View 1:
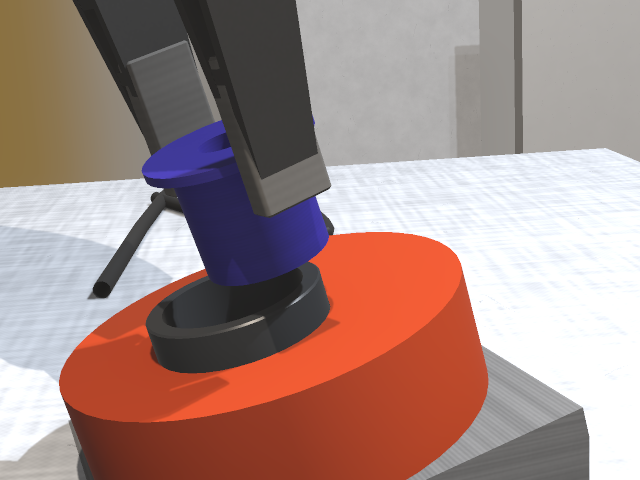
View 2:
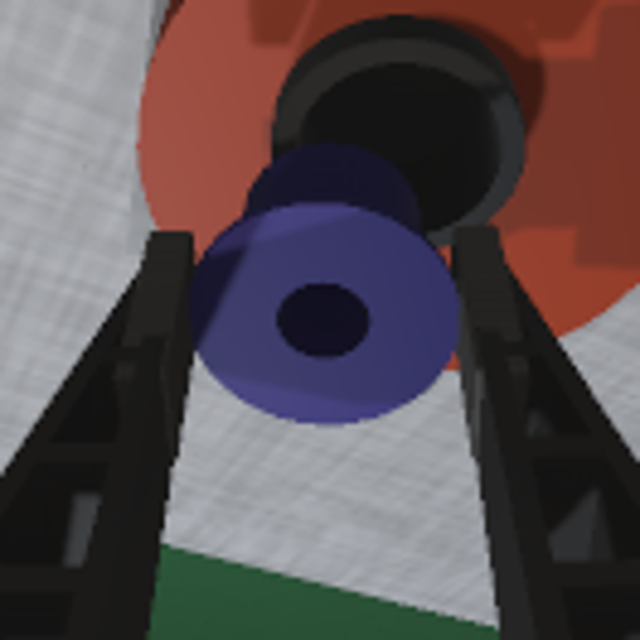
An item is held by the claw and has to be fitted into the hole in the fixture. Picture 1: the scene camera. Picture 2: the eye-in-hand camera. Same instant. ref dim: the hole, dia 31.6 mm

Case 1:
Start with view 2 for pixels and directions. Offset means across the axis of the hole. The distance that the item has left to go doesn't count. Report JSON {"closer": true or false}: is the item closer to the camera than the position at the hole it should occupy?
{"closer": false}
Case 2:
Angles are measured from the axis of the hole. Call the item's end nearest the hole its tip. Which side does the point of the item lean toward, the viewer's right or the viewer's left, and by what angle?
The viewer's right, 2°
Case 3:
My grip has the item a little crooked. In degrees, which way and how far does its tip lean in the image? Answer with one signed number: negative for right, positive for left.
-2°
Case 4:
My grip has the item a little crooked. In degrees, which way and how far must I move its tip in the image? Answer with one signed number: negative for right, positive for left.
2°
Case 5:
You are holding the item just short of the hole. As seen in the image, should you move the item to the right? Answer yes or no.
Yes
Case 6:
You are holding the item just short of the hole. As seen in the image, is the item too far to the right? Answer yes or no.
No
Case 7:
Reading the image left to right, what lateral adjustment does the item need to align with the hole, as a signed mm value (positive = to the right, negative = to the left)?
+10.6 mm
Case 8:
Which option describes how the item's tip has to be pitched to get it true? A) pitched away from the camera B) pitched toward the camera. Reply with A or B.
B
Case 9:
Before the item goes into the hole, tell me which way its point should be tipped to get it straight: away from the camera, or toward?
Toward
